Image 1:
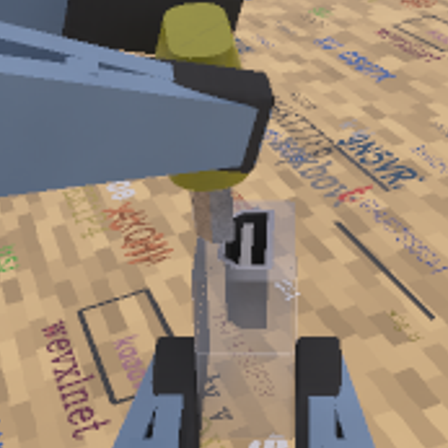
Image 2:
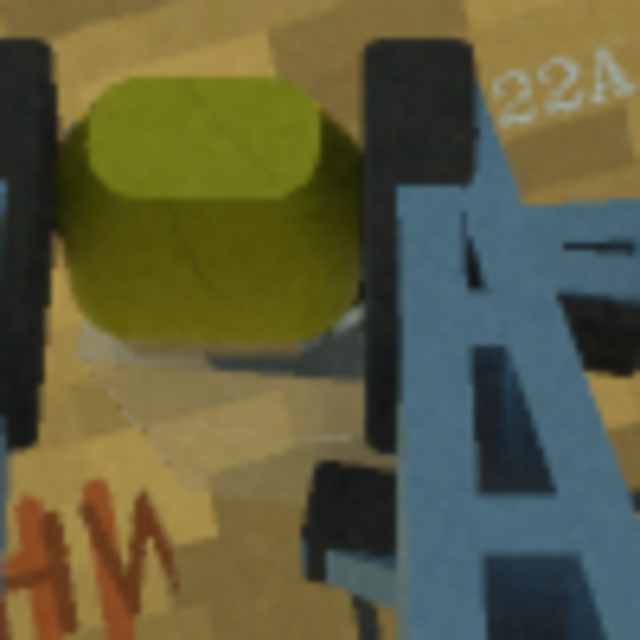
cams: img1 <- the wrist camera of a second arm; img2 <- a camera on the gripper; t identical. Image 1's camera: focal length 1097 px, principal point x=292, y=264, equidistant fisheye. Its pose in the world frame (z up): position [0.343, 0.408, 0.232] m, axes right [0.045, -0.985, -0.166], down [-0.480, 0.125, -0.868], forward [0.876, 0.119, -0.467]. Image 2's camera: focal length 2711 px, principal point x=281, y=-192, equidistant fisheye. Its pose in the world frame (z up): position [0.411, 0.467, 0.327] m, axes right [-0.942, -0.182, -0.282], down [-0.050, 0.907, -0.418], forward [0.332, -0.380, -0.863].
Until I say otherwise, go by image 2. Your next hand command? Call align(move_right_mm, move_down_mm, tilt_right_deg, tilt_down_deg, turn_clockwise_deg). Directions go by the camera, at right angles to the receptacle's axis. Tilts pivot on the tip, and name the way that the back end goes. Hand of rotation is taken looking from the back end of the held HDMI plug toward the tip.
align(1.4, -4.4, -14, -3, 10)
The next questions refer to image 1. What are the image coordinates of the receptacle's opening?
x=246, y=238
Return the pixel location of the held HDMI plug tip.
x=209, y=208
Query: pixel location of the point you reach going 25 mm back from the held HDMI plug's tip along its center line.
x=197, y=37
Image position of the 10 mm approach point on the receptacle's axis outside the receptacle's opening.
x=244, y=166
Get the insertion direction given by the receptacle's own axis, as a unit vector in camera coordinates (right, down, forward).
[0.00, 0.88, 0.48]
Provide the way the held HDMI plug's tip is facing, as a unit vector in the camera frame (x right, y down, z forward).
[0.01, 0.73, 0.68]
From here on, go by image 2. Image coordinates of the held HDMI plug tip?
x=219, y=323
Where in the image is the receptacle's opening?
x=259, y=282
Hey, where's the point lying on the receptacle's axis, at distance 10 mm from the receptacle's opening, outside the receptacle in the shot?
x=216, y=211
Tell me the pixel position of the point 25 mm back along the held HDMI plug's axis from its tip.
x=204, y=145
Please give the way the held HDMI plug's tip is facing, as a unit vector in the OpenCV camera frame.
[0.01, 0.54, 0.84]
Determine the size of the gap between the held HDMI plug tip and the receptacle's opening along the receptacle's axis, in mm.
4 mm
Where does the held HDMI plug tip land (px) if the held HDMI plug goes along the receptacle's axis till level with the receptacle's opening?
x=236, y=348
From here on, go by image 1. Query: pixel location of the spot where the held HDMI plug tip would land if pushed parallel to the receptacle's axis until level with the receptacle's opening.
x=210, y=236
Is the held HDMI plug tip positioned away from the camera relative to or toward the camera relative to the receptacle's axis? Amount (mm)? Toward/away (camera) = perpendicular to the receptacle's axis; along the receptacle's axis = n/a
away, 1 mm
